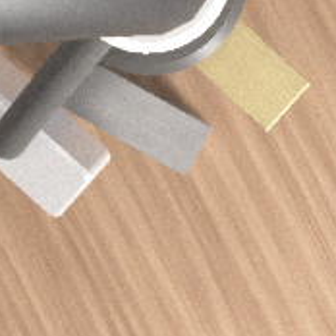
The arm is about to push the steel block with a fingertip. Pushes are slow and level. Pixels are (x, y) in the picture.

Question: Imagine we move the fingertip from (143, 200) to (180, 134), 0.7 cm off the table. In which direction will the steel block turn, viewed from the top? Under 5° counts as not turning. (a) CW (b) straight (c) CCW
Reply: c

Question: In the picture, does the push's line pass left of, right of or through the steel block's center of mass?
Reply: Right of it

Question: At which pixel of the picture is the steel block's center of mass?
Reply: (132, 113)

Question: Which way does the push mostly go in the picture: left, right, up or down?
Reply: up
